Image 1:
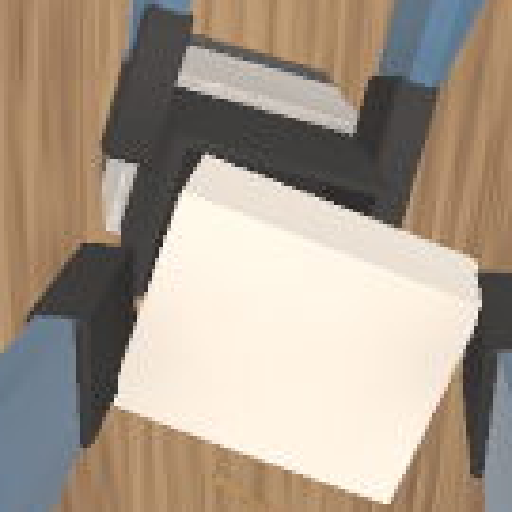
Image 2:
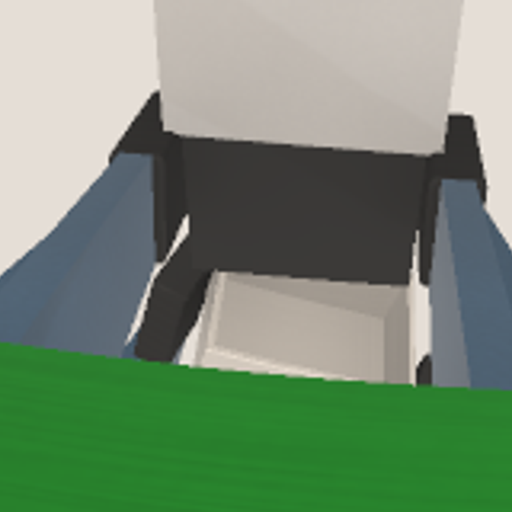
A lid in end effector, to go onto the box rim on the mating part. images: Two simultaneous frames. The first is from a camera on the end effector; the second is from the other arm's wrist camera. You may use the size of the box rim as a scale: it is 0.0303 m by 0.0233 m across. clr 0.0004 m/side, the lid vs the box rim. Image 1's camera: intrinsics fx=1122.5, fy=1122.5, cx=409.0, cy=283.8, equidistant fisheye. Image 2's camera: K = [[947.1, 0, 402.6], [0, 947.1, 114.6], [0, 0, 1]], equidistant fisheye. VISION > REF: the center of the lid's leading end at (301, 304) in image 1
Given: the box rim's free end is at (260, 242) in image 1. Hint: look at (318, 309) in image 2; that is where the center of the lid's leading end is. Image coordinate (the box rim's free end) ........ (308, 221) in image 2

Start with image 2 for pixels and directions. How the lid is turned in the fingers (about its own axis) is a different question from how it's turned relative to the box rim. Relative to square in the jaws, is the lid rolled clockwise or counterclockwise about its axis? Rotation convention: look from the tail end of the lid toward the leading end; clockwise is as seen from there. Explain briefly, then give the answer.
Across its leading end, its midline runs from (217, 283) to (415, 332)
Square in the fingers, that would run from (226, 261) to (411, 356)
So it's rolled about 18° clockwise
=> clockwise
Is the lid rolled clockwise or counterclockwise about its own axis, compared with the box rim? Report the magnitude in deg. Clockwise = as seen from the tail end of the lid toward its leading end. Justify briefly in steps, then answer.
Across its leading end, its midline runs from (217, 283) to (415, 332)
Matched to the box rim, that would run from (217, 281) to (415, 335)
So it's rolled about 2° clockwise
=> clockwise, 2°
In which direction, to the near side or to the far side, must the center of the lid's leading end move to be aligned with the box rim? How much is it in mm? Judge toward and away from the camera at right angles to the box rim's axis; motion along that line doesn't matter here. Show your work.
Image 2: leading end at (318, 309), box rim at (308, 221)
Image 1: leading end at (301, 304), box rim at (260, 242)
Let g be the gap along the axis, d the offset away from image 2's camera, and s the offset to the right in image 2
s ≈ 1.9 mm
In image 2 it looks 14.1 mm out along the axis: 0.73 g - 0.68 d + 0.01 s = 14.1
In image 1 it looks 8.6 mm out along the axis: 0.42 g + 0.68 d + 0.6 s = 8.6
Solving: g = 18.7 mm, d = -0.6 mm
=> far side, 0.6 mm
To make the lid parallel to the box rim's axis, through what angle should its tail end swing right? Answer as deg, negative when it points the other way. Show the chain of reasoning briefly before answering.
Leading end at (318, 309)
10 mm back along its center line: (300, 344)
If it were straight, that would be at (317, 348)
The difference has a component of 16.4 px left
At about 5.96 px/mm, that's 16.4 / 5.96 = 2.8 mm
Its tail end leans asin(2.8 / 10) = 16° that way, so its leading end points right
=> 16
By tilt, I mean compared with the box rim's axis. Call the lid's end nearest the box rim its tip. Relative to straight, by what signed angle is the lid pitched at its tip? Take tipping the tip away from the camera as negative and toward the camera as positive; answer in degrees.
+3°
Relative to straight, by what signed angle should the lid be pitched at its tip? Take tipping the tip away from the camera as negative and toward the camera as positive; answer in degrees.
-3°
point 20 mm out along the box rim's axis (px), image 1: (286, 309)
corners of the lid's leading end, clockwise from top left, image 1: (205, 153), (476, 258), (390, 441), (137, 348)
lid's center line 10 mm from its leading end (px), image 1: (293, 340)
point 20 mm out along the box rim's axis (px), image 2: (306, 311)
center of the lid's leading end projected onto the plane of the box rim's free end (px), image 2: (321, 224)
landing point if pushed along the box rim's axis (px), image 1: (275, 242)
